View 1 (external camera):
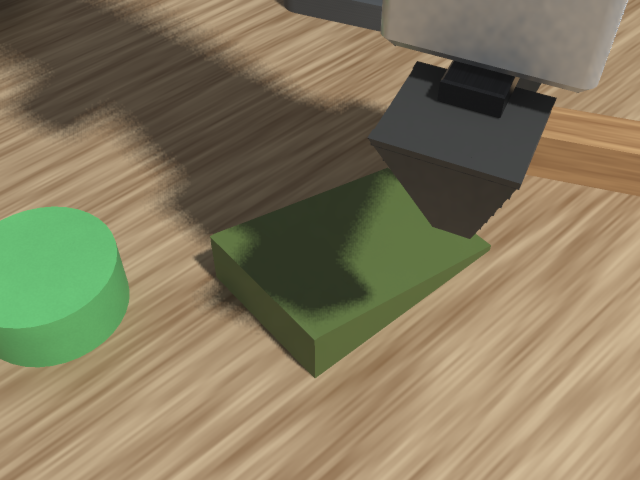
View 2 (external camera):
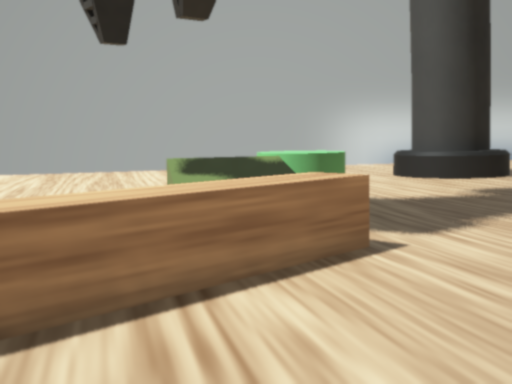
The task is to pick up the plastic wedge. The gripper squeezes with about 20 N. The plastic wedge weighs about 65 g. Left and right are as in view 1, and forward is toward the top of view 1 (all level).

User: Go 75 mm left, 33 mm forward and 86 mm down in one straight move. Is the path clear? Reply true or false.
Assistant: false
